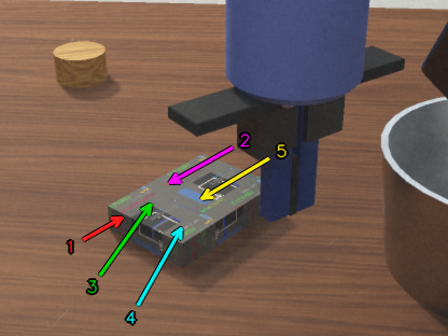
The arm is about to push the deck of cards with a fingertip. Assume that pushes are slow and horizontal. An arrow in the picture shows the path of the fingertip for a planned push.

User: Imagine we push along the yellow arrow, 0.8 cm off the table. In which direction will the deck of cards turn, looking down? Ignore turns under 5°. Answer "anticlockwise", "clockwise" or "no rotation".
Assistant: no rotation
